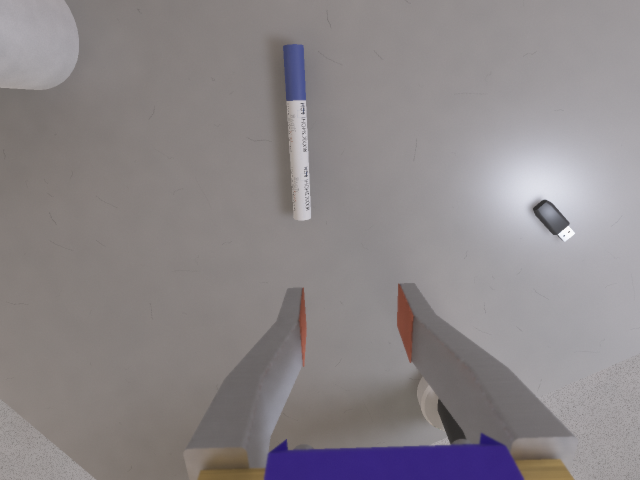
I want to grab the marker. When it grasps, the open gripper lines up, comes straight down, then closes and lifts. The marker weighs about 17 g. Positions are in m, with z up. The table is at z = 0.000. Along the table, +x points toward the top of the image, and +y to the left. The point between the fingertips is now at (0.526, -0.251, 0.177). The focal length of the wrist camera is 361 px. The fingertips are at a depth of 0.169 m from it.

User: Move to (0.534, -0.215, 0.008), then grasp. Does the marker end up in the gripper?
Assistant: Yes.

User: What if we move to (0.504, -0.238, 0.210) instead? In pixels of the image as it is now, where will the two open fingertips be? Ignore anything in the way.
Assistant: (269, 396) and (376, 392)

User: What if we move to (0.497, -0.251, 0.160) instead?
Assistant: (307, 338) and (387, 335)

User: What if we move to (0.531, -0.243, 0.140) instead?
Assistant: (292, 266) and (369, 262)

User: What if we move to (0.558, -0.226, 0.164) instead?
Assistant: (253, 233) and (344, 229)

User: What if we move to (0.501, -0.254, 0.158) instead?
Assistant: (313, 329) and (392, 326)

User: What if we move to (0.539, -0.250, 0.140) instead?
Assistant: (305, 251) and (383, 248)

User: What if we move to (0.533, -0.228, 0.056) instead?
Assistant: (282, 218) and (337, 216)

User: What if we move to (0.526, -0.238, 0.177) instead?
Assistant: (278, 308) and (370, 304)
